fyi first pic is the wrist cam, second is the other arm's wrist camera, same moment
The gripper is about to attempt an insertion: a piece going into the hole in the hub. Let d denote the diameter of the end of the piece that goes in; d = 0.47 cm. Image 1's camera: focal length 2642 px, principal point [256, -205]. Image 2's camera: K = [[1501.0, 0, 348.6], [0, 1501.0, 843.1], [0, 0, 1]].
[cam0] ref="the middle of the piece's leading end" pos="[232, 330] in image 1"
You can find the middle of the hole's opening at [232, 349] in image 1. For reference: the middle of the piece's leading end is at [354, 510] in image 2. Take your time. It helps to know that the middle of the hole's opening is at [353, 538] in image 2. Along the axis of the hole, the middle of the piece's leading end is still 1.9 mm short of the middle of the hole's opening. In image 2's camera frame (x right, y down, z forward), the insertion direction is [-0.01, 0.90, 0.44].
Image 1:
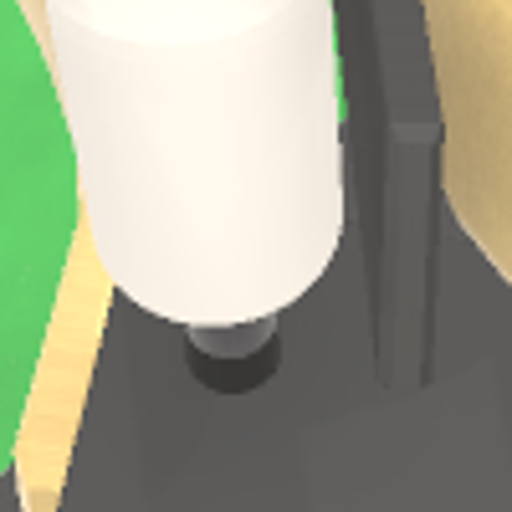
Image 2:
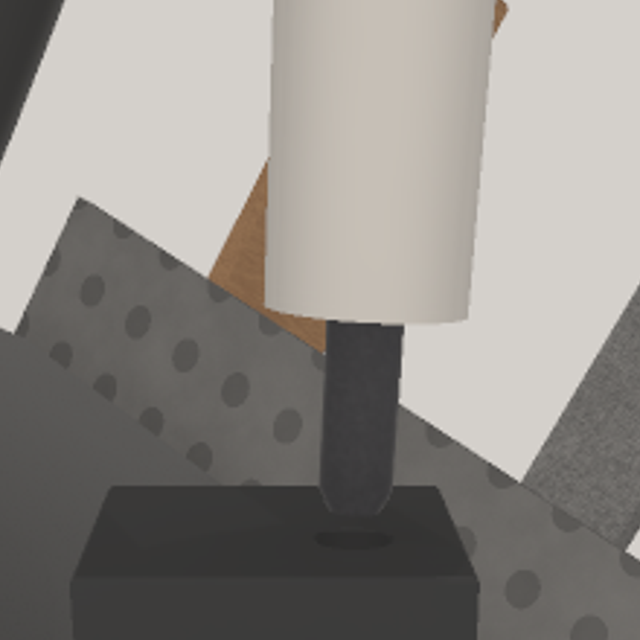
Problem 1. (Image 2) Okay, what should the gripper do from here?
Tilt the piece's tail end 3° to the left, pivoting on its tip. Then push it straight in.
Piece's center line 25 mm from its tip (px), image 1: [198, 65]
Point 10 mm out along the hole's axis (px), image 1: [230, 255]
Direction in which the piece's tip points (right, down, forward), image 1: [0.05, 0.63, 0.77]
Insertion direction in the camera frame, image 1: [0.01, 0.63, 0.78]
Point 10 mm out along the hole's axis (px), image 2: [355, 378]
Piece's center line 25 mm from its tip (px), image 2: [380, 69]
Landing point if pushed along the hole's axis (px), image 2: [354, 539]
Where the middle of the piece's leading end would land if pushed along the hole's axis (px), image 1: [232, 347]
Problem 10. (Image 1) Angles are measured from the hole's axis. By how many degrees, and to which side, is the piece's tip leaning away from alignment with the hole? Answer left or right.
3 degrees, right
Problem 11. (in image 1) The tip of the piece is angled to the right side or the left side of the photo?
It is angled to the right side.
